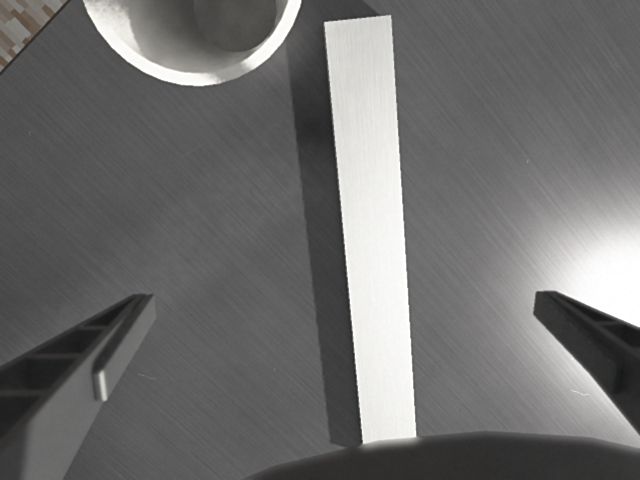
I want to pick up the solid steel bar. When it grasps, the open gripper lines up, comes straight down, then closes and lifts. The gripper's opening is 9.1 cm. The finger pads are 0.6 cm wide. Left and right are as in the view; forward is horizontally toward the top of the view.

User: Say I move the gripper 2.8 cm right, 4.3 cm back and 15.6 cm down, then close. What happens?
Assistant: It's held firmly, and lifts cleanly.
